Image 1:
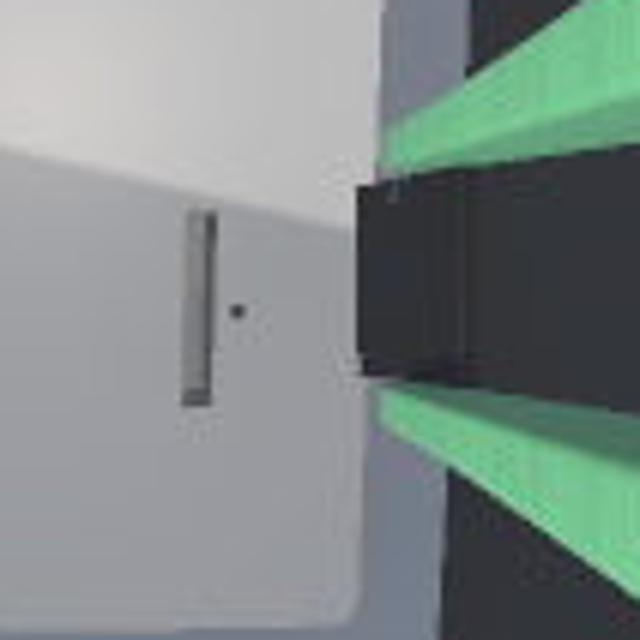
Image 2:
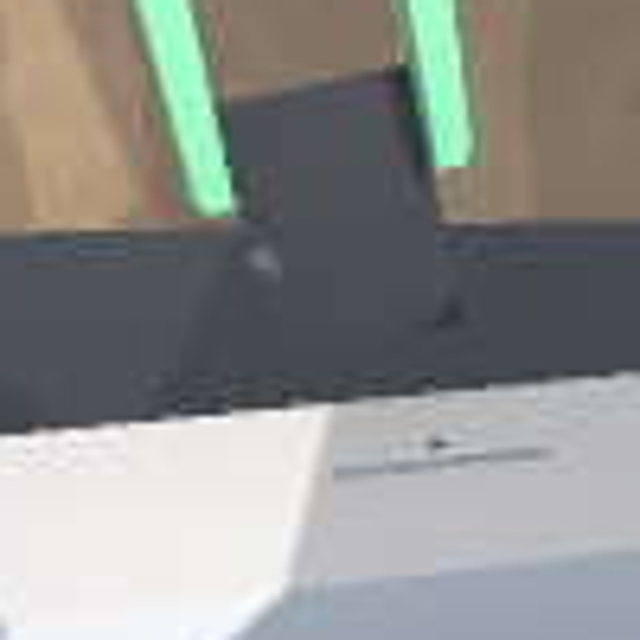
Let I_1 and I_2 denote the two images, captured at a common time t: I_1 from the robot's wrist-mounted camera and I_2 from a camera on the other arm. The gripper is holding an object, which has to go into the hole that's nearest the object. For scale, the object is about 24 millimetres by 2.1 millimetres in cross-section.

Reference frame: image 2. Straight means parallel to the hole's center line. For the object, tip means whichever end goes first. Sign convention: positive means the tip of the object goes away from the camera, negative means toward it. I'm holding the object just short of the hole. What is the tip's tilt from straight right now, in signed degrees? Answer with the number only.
-6

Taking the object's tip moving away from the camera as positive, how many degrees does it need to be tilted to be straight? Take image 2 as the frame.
6°

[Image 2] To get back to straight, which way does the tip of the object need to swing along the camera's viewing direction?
Away from the camera

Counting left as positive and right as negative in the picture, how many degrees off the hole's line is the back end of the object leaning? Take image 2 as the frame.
9°

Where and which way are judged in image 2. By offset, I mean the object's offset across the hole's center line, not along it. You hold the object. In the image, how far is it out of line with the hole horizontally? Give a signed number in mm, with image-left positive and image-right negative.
+8 mm

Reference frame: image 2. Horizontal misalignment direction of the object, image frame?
left

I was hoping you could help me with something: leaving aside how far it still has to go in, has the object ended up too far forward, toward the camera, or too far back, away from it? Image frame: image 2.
back

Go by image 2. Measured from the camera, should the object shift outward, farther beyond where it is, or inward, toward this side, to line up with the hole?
Inward

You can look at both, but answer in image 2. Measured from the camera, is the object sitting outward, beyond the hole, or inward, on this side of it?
Outward
